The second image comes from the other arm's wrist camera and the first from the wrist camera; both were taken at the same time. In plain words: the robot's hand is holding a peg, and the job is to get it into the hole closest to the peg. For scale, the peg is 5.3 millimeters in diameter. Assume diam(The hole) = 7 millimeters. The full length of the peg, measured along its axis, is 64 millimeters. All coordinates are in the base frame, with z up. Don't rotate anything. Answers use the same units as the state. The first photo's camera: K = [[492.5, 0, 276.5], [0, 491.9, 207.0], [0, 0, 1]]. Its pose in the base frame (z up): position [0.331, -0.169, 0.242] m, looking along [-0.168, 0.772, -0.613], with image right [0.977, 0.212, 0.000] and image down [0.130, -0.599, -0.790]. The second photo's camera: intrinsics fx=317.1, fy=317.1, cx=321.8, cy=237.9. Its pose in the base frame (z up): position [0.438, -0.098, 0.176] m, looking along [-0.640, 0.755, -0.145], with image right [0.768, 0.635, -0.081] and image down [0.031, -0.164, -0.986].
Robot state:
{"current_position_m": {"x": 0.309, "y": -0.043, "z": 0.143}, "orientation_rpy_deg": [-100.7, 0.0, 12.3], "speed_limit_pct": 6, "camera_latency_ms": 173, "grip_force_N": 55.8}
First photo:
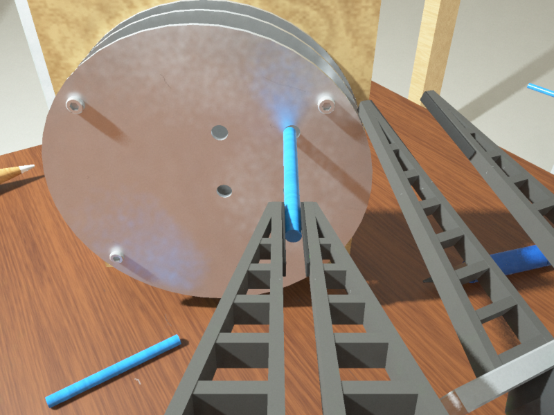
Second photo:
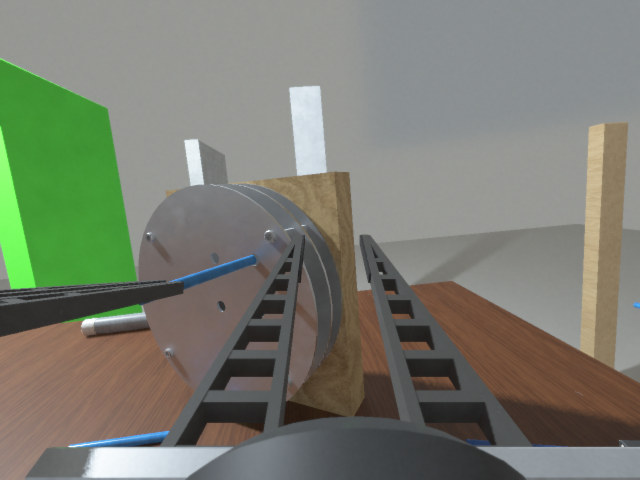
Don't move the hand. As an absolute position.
{"x": 0.309, "y": -0.043, "z": 0.143}
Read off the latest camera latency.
173 ms
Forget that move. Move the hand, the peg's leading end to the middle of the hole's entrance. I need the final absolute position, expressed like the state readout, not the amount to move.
{"x": 0.310, "y": -0.043, "z": 0.143}
